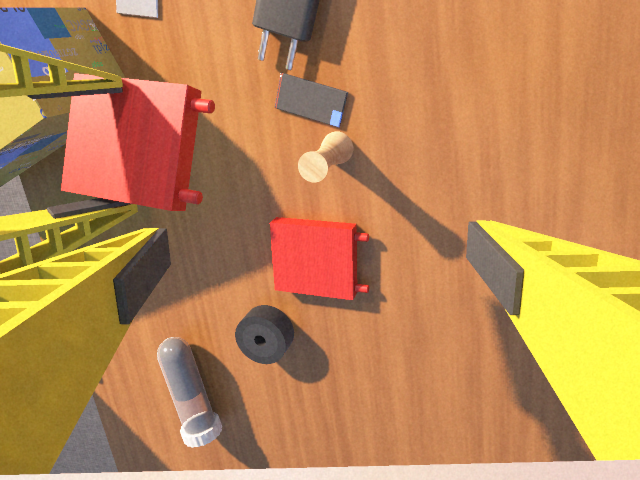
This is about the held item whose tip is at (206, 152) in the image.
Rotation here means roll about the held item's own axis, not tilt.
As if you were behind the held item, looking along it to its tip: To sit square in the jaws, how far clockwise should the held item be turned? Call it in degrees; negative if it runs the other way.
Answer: 20
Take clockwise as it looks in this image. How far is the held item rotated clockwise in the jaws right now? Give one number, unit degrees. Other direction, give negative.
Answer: 20
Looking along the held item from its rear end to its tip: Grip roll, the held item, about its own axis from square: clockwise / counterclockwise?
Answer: counterclockwise
